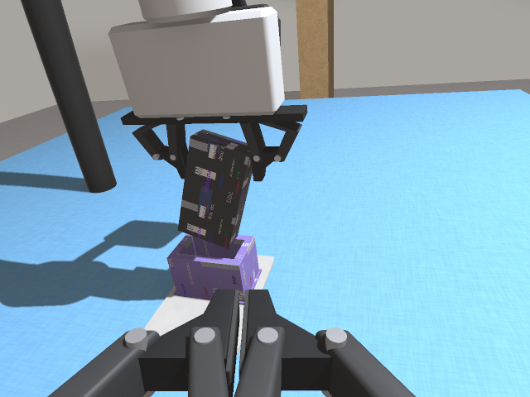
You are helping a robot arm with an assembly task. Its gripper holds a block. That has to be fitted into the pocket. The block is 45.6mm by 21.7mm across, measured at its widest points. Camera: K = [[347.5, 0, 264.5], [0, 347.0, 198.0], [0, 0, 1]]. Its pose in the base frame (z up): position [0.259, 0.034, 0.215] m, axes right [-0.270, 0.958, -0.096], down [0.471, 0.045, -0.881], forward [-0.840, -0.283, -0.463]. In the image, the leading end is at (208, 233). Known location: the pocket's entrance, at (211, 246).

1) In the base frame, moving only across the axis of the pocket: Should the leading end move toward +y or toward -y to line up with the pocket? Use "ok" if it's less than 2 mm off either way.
ok
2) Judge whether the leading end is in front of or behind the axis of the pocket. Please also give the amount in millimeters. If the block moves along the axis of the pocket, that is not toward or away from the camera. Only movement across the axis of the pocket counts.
0 mm
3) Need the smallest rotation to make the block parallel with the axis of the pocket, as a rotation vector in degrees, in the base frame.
[18, 5, 0]
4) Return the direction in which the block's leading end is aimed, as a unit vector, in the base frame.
[0.08, -0.30, -0.95]
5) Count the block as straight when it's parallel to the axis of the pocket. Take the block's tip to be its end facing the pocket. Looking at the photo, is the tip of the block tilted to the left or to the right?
To the left.
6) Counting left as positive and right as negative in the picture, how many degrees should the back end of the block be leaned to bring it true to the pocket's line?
17.7°
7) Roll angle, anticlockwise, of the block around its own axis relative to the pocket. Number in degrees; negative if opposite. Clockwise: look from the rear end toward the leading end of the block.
0.0
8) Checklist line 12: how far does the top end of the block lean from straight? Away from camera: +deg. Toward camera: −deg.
-5.0°
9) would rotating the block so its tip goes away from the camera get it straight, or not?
no
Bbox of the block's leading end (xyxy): [177, 218, 237, 249]
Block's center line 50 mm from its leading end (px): (217, 181)
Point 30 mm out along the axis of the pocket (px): (205, 216)
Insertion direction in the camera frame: [0.10, 0.88, 0.46]
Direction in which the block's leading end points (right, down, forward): [-0.22, 0.86, 0.46]
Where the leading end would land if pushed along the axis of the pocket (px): (211, 247)
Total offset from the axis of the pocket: 1 mm
